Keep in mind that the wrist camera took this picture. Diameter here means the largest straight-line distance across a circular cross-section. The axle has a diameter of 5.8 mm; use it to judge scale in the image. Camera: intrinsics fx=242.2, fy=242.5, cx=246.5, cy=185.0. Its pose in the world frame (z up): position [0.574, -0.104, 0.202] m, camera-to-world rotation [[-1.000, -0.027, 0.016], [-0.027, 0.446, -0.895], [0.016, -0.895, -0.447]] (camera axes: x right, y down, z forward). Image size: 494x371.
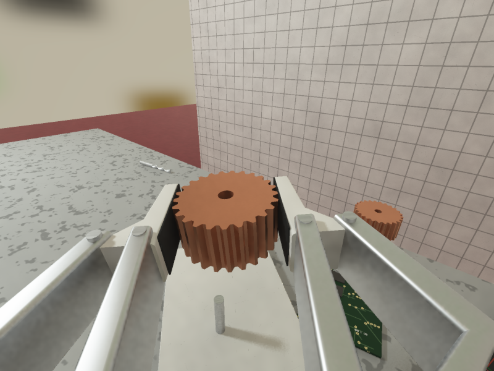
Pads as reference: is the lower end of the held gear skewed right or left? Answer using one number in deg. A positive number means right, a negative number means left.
0

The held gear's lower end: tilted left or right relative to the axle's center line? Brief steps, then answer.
Lower end at (230, 233)
20 mm back along its center line: (226, 198)
If it were straight, that would be at (229, 196)
The difference has a component of 3.5 px left
At about 2.3 px/mm, that's 3.5 / 2.3 = 1.5 mm
Its tail end leans asin(1.5 / 20) = 4° that way, so its lower end points right
So: right

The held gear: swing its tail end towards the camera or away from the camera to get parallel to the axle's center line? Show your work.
Lower end at (230, 233)
20 mm back along its center line: (226, 198)
If it were straight, that would be at (229, 196)
The difference has a component of 1.4 px towards the camera
At about 1.13 px/mm, that's 1.4 / 1.13 = 1.2 mm
Its tail end leans asin(1.2 / 20) = 3° that way, so its lower end points away from the camera
So: away

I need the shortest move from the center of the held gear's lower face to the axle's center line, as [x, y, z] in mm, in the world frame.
[7.3, -1.6, 0.0]

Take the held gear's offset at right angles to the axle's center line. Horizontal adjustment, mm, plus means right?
-7.0 mm

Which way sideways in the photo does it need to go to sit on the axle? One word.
left

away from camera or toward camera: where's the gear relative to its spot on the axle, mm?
toward camera, 2.6 mm

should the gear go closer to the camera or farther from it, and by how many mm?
farther from the camera, 2.6 mm

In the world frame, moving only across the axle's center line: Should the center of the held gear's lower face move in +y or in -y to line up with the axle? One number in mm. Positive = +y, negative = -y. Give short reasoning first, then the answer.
Move right ≈ -7.0 mm, along [-0.99, -0.14, 0.00]
Move away from the camera ≈ 2.6 mm, along [0.14, -0.99, 0.00]
y: -7.0 × -0.14 + 2.6 × -0.99 = -1.6 mm
So: -1.6

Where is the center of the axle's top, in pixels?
(218, 299)

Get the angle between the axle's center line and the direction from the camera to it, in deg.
39°

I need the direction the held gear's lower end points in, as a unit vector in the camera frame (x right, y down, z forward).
[0.05, 0.86, 0.51]

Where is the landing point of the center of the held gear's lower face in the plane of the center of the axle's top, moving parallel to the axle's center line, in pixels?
(231, 302)
